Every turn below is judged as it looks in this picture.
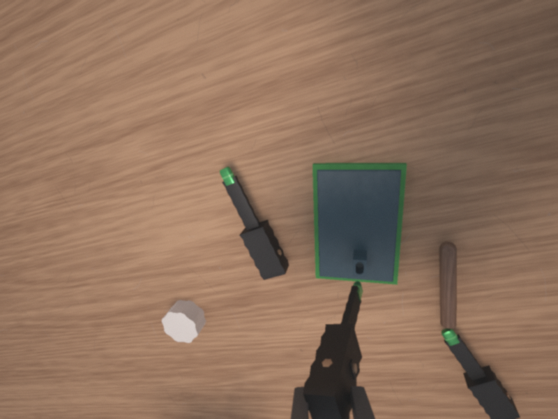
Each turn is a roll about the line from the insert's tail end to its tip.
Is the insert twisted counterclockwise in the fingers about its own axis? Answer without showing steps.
yes

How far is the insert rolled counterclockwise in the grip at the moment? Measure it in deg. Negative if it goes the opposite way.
14
